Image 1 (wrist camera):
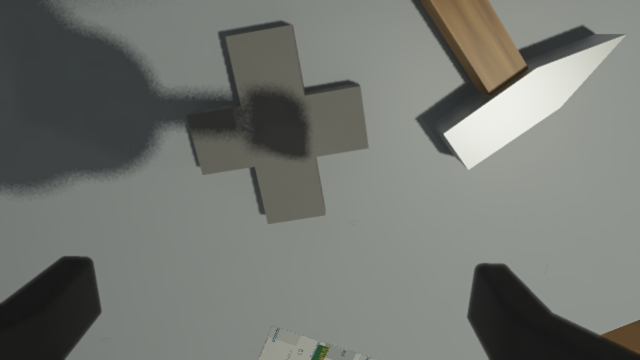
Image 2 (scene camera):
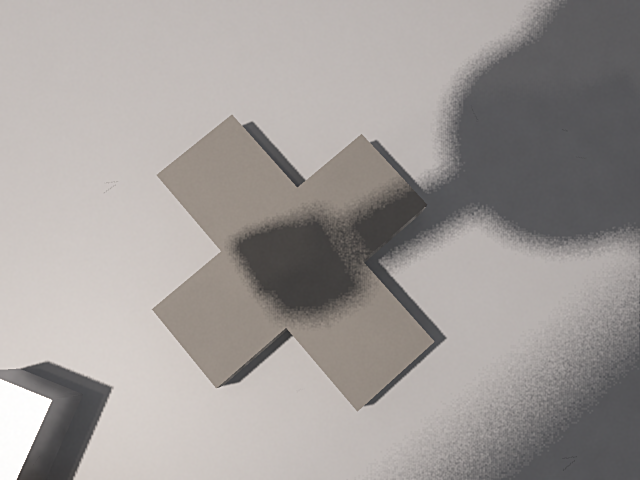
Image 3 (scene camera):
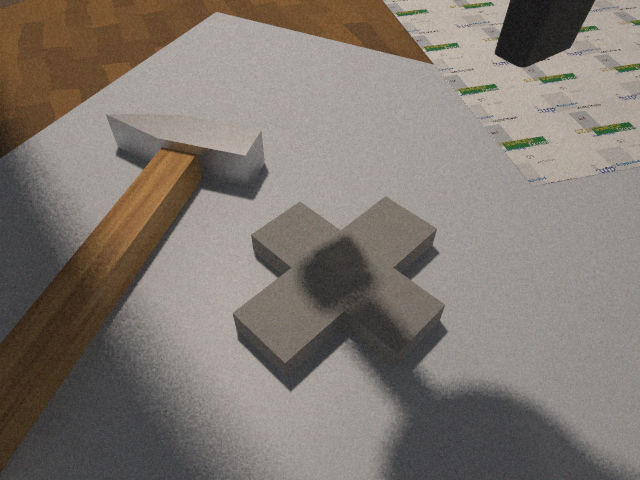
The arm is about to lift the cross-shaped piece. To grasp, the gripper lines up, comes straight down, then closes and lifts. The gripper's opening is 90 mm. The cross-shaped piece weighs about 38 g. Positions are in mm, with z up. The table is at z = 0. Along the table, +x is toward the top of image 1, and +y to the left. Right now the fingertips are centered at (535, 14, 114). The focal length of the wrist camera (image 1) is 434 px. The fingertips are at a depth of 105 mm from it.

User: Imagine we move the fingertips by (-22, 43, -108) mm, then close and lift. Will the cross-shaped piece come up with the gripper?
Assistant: No.
